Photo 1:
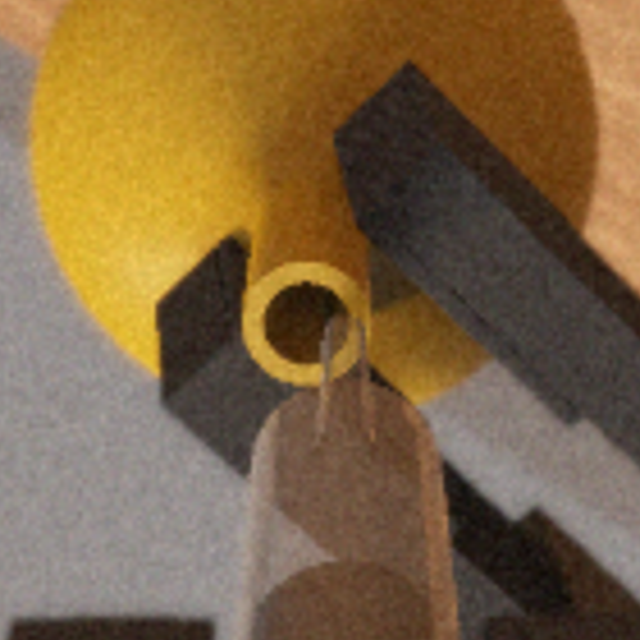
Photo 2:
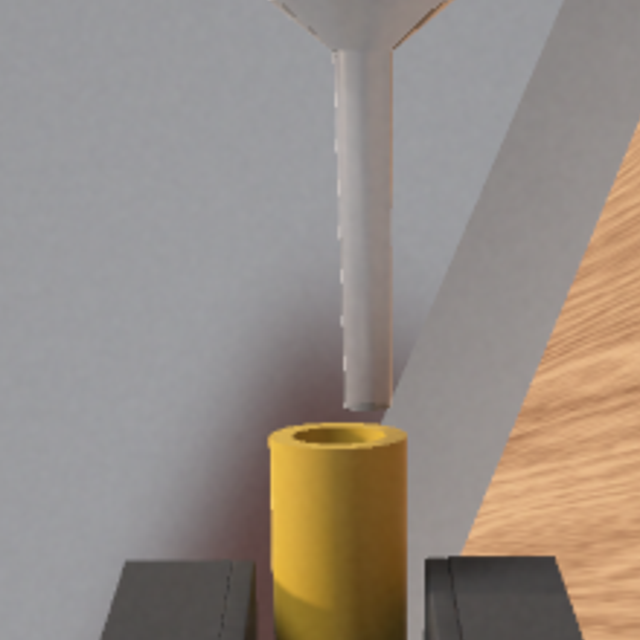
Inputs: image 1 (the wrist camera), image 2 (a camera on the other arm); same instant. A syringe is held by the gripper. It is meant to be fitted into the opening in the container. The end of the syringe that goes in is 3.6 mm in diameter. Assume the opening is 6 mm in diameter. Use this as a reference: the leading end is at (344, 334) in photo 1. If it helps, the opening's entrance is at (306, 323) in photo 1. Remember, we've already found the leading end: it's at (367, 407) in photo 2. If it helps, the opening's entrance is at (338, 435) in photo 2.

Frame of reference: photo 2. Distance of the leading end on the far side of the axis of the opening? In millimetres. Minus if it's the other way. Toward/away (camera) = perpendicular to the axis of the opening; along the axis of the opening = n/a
-1.9
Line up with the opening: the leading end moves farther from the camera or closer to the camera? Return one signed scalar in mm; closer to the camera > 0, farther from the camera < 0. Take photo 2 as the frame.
-1.9
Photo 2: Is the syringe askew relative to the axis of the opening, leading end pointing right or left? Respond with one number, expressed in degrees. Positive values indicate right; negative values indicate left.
0
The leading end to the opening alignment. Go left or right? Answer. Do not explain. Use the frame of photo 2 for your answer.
left
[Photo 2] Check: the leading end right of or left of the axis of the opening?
right
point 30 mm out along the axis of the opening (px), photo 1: (298, 485)
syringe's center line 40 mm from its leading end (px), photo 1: (347, 579)
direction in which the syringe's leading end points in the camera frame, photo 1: [0.00, -0.38, 0.93]
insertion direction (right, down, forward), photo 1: [0.00, -0.37, 0.93]
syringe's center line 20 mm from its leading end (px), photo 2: (363, 80)
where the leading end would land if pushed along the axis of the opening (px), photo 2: (368, 440)
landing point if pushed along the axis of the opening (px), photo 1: (344, 324)
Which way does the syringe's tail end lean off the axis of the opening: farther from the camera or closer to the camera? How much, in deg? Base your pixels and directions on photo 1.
farther, 1°
